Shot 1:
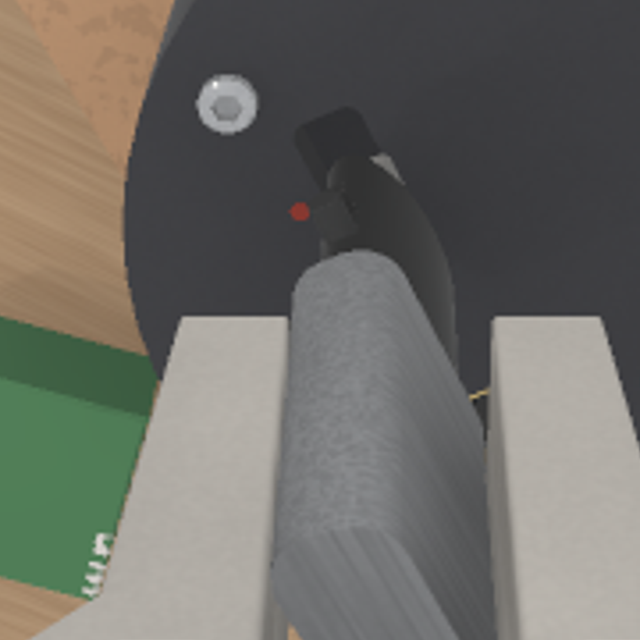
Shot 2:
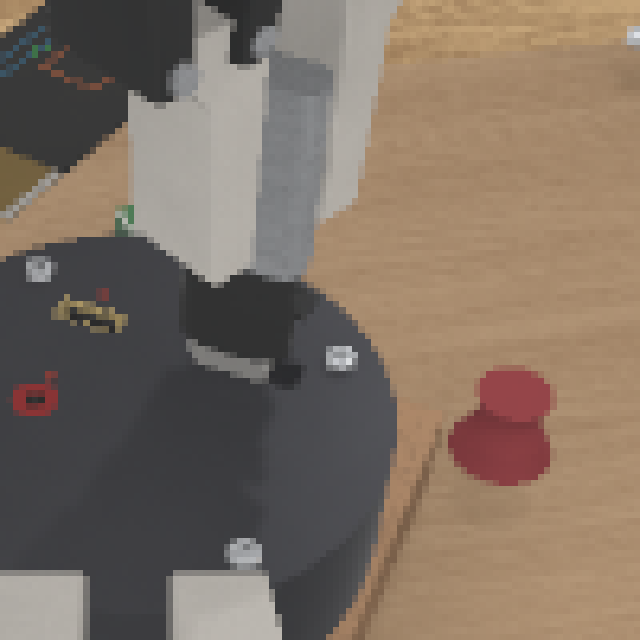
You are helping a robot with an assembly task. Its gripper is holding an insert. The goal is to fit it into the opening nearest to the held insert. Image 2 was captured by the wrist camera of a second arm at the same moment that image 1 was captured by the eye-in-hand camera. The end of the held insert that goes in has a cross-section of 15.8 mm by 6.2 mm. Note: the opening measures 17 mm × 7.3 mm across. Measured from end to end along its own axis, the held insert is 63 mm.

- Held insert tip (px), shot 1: (391, 217)
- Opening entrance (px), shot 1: (358, 186)
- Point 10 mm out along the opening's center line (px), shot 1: (356, 235)
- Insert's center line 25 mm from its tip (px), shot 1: (391, 356)
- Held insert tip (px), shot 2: (232, 363)
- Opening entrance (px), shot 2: (257, 365)
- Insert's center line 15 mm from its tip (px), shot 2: (237, 302)
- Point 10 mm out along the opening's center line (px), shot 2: (262, 326)
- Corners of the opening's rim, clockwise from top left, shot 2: (222, 341), (306, 366), (294, 391), (208, 365)
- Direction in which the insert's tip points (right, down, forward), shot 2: [0.00, 0.62, 0.78]
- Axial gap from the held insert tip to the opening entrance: 0.2 mm
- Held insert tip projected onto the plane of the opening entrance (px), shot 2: (232, 364)
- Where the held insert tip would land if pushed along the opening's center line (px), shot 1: (391, 216)
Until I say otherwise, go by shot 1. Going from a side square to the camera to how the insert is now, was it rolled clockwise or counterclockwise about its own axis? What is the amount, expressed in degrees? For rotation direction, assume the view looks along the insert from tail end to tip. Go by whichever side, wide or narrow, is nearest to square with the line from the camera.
24.3° counterclockwise
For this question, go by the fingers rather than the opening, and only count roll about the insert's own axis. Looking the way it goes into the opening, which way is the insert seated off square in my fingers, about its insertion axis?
Counterclockwise
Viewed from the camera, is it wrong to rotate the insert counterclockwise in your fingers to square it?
Yes
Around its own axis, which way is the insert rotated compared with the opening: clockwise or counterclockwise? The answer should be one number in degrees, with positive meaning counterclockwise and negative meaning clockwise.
-0.9
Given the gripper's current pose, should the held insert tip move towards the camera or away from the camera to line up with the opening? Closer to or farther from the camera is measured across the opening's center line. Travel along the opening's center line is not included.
Towards
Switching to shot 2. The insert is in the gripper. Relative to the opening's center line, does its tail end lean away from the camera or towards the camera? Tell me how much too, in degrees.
0.3° away
